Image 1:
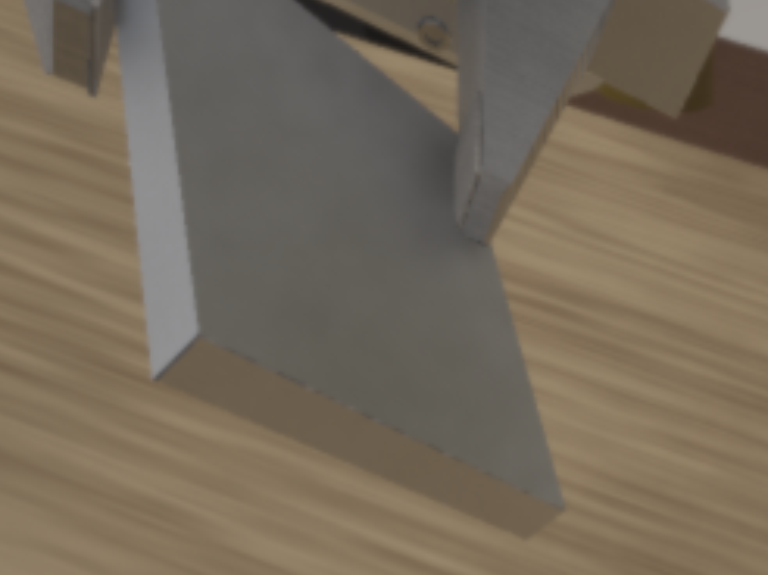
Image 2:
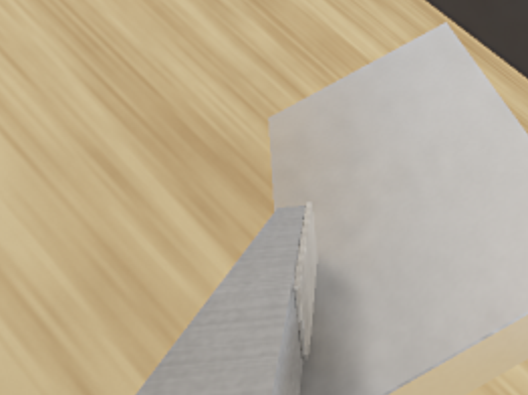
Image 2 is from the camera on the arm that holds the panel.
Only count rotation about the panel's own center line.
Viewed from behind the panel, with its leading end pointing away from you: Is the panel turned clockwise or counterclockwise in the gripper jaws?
counterclockwise

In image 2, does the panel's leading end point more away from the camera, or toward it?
away

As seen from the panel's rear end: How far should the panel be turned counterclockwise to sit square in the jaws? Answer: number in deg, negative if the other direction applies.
-23
